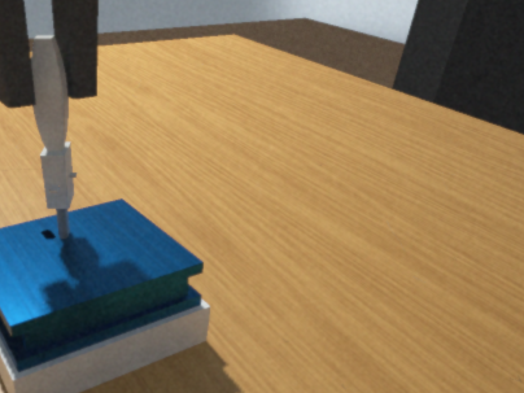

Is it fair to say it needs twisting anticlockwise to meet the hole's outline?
Yes

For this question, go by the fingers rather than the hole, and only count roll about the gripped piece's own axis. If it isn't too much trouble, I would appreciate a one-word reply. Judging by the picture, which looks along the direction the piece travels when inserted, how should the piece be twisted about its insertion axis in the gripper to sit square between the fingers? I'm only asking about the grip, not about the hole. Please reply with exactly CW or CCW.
CCW

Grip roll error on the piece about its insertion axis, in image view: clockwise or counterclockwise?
clockwise

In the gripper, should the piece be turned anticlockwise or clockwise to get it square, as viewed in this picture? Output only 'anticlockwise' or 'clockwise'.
anticlockwise

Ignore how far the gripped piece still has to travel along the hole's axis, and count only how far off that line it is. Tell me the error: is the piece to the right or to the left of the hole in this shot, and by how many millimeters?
To the right, 5.0 millimeters

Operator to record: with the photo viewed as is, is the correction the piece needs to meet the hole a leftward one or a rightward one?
Leftward

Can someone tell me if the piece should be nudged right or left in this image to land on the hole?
It should be nudged left.
